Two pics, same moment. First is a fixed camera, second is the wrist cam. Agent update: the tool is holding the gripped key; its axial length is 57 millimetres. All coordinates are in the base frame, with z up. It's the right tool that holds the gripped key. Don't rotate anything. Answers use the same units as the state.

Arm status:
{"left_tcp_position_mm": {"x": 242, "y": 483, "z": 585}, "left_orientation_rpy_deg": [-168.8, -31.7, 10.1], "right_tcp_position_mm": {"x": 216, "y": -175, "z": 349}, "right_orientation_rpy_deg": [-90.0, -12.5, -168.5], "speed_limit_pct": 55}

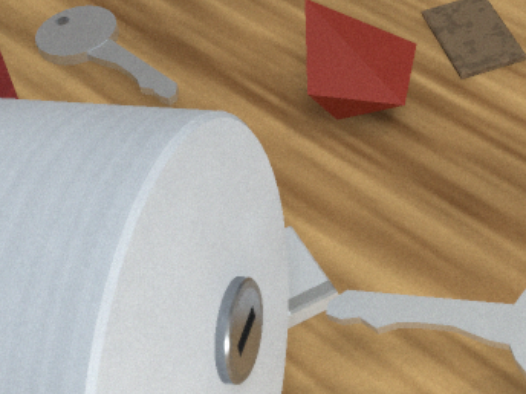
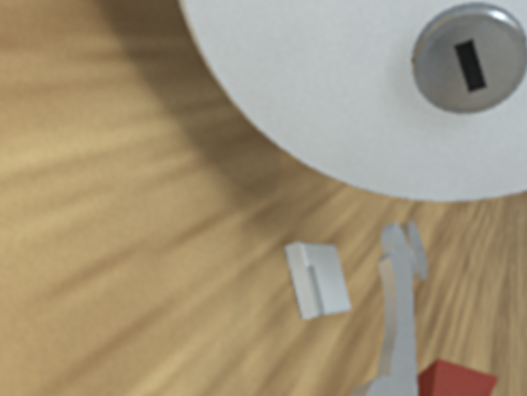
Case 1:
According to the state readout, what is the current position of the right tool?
{"x": 216, "y": -175, "z": 349}
